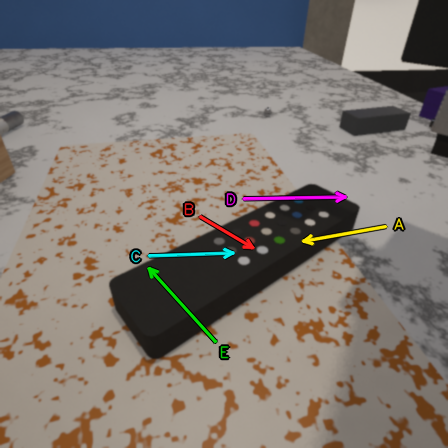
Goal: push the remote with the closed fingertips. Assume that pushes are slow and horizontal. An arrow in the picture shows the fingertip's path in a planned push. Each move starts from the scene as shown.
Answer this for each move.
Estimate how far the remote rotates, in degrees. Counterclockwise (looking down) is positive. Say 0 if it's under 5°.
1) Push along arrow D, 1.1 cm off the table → -15
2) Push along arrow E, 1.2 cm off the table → -31
